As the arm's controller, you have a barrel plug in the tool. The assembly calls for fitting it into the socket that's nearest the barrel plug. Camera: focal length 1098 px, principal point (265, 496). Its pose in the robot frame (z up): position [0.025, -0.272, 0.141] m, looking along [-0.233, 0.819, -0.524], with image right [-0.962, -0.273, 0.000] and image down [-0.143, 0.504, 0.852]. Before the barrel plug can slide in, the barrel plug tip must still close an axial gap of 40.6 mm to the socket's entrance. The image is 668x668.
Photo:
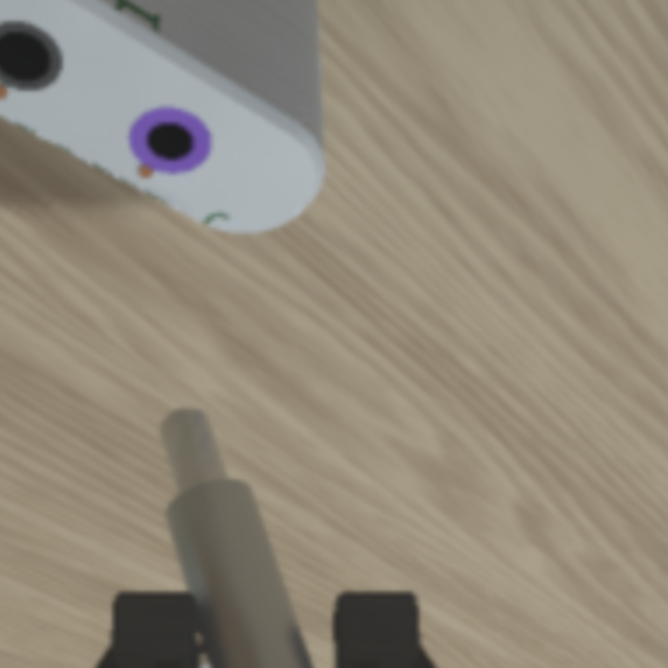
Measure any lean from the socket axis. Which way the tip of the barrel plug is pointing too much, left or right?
It points too much to the left.
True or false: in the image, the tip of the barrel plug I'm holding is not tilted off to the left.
False
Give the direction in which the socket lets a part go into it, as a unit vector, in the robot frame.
[0.00, 0.00, -1.00]
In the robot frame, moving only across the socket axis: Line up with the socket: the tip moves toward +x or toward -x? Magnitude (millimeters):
+x, 3 mm
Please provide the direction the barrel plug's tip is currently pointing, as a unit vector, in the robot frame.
[0.29, 0.05, -0.96]
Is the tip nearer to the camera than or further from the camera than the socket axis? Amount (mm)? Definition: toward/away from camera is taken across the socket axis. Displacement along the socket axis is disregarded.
Further, 2 mm
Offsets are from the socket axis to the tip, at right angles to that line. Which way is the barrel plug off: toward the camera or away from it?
Away from the camera, 2 mm.
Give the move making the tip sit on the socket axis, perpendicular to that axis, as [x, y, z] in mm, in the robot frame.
[3.3, -1.2, 0.0]
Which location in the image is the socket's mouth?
(170, 141)
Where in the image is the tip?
(181, 418)
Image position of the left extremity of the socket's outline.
(145, 139)
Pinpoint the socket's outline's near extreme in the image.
(171, 121)
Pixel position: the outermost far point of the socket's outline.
(169, 160)
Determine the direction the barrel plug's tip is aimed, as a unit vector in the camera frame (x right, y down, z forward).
[-0.29, -0.83, 0.48]
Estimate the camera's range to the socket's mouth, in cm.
14.3 cm
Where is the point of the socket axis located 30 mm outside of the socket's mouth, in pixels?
(157, 328)
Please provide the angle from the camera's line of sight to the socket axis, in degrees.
40.7°
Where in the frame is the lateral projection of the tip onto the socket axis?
(152, 407)
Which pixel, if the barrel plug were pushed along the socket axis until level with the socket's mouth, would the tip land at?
(194, 154)
